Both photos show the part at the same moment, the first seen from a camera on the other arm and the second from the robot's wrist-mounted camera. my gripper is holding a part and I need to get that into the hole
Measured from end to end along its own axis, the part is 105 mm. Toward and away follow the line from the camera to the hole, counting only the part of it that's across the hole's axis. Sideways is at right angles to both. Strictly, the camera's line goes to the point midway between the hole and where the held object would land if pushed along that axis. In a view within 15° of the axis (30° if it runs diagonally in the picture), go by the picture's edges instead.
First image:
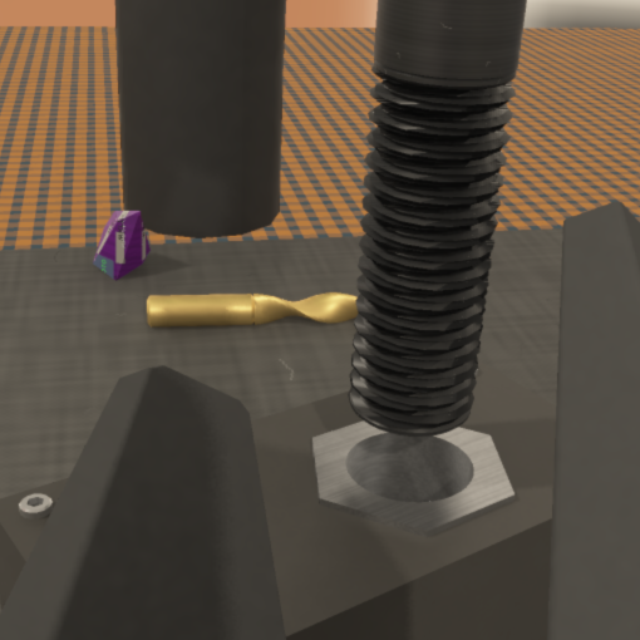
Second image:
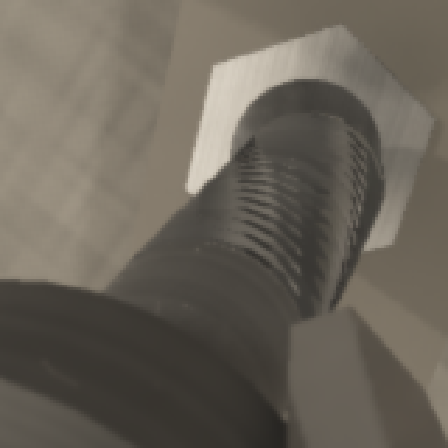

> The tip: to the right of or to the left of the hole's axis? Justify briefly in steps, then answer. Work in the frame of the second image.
Tip at (307, 186), hole at (303, 156)
Gap along the axis ≈ 9.5 mm
Pushed straight in, it lands at (318, 167)
Its miss has a component of 18.3 px to the right
Scale that way ≈ 7.3 px/mm
Offset = 18.3 / 7.3 = 2.5 mm
Answer: Right
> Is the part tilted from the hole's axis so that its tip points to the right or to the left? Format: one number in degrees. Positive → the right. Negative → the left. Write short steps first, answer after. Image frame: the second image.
Tip at (307, 186)
50 mm back along its center line: (209, 328)
If it were straight, that would be at (225, 333)
The difference has a component of 16.0 px to the left
At about 10.66 px/mm, that's 16.0 / 10.66 = 1.5 mm
Its back end leans asin(1.5 / 50) = 2° that way, so its tip points to the right
Answer: 2
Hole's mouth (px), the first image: (409, 465)
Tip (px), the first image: (409, 405)
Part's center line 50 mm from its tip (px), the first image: (442, 91)
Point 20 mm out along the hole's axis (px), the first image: (418, 353)
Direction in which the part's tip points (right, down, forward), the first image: [-0.06, 0.89, 0.46]
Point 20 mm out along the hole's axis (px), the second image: (278, 197)
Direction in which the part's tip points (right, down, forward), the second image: [0.38, -0.46, 0.80]
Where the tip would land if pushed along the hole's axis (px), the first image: (405, 456)
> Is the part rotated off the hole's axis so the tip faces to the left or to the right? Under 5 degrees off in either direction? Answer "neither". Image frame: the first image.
neither
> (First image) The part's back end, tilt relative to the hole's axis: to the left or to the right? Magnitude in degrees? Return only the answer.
Right, 1 degree
